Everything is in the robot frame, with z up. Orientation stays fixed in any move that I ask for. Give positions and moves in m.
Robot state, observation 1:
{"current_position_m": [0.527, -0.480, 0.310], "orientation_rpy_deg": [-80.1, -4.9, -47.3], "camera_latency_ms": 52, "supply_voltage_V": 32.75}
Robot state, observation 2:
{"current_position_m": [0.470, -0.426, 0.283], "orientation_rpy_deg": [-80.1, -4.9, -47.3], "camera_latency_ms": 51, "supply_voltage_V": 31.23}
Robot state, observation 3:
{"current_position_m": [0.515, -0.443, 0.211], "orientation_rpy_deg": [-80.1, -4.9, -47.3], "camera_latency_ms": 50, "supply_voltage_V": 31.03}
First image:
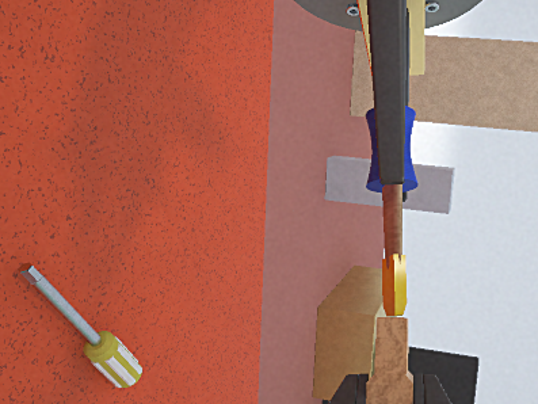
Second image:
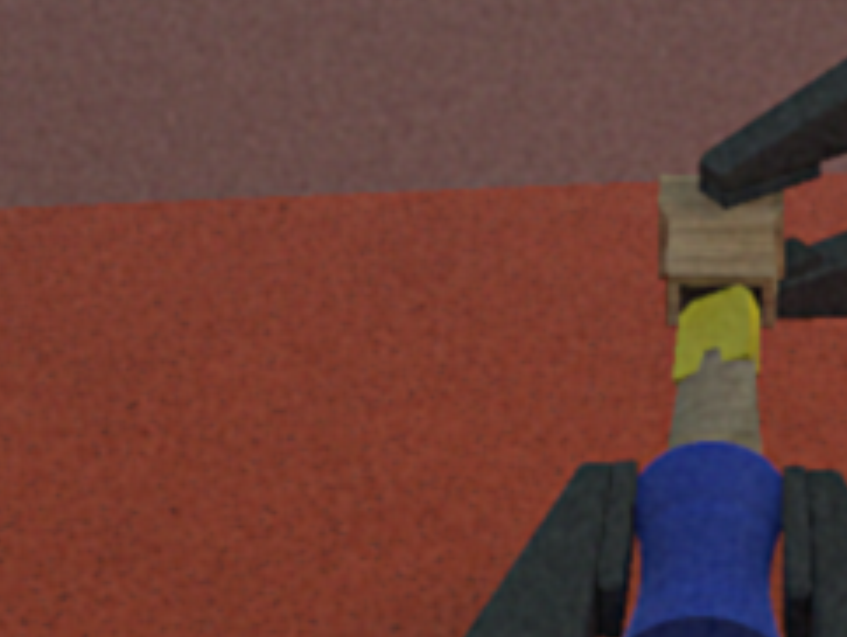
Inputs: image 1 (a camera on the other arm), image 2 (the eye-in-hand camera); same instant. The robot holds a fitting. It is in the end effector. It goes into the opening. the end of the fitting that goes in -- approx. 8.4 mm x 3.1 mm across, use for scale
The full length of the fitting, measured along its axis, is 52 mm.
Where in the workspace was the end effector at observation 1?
[0.527, -0.480, 0.310]
